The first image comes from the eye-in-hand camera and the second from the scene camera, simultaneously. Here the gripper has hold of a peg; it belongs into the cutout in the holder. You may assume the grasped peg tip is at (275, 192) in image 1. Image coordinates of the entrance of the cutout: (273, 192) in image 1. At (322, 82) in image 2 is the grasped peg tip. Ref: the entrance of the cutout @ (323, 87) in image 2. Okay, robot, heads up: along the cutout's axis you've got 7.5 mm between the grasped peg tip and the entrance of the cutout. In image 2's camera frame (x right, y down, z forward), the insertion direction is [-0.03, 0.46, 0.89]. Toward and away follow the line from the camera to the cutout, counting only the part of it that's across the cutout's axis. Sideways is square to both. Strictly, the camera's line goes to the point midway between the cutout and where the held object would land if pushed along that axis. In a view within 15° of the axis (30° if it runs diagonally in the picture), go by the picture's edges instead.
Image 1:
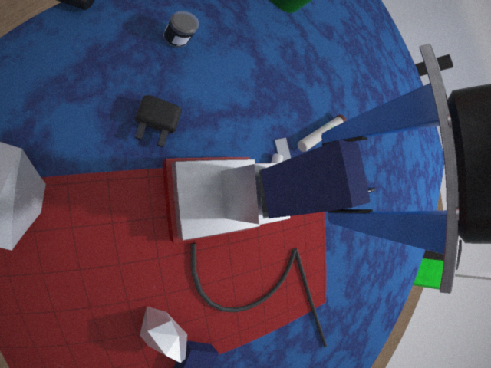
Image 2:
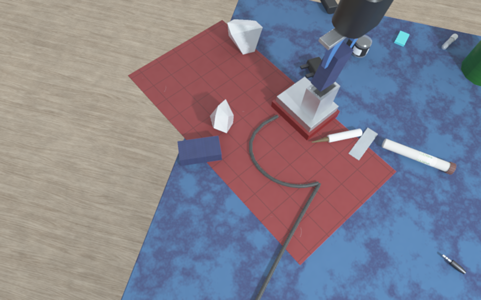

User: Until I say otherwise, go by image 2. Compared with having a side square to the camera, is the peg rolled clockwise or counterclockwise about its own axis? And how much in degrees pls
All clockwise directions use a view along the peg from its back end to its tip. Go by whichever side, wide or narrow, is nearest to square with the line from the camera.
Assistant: 21 degrees clockwise

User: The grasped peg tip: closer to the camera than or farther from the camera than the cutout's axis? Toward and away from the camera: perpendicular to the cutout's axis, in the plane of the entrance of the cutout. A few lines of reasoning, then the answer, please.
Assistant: Image 2: tip at (322, 82), cutout at (323, 87)
Image 1: tip at (275, 192), cutout at (273, 192)
Let g be the gap along the axis, d the offset away from image 2's camera, and s the offset to the right in image 2
s ≈ -3.3 mm
In image 2 it looks 6.0 mm out along the axis: 0.64 g + 0.77 d = 6.0
In image 1 it looks 1.8 mm out along the axis: 0.63 g - 0.4 d + 0.67 s = 1.8
Solving: g = 7.4 mm, d = 1.6 mm
Final answer: farther

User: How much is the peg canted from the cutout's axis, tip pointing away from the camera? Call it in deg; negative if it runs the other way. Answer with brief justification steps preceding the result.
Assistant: Tip at (322, 82)
50 mm back along its center line: (335, 58)
If it were straight, that would be at (331, 59)
The difference has a component of 3.0 px farther from the camera
At about 0.55 px/mm, that's 3.0 / 0.55 = 5.5 mm
Its back end leans asin(5.5 / 50) = 6° that way, so its tip points closer to the camera
Final answer: -6

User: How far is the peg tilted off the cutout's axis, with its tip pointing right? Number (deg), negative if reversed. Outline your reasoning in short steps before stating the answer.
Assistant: Tip at (322, 82)
50 mm back along its center line: (335, 58)
If it were straight, that would be at (331, 59)
The difference has a component of 3.6 px right
At about 0.74 px/mm, that's 3.6 / 0.74 = 4.9 mm
Its back end leans asin(4.9 / 50) = 6° that way, so its tip points left
Final answer: -6

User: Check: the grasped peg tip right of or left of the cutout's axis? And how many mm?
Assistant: 3.3 mm left

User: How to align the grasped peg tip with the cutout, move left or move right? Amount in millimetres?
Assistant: 3.3 mm right

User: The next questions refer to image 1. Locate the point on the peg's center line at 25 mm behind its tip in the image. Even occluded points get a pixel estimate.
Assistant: (301, 186)

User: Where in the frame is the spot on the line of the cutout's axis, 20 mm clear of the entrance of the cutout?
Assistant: (291, 192)

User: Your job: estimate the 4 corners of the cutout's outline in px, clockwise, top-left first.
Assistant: (259, 169), (282, 169), (285, 213), (263, 217)

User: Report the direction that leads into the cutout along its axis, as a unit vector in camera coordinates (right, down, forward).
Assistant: [-0.53, 0.05, 0.85]

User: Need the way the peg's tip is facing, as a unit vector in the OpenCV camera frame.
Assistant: [-0.55, 0.19, 0.82]

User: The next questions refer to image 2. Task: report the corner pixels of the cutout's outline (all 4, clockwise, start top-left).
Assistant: (310, 88), (326, 77), (336, 85), (320, 97)

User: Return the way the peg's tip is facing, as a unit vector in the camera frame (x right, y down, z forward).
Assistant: [-0.17, 0.50, 0.85]

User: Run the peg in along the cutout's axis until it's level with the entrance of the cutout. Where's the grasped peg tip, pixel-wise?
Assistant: (321, 85)

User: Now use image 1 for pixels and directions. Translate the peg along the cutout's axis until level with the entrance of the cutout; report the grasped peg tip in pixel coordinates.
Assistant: (269, 193)

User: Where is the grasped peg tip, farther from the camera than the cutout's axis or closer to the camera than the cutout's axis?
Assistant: closer

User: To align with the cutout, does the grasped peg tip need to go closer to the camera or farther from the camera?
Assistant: farther
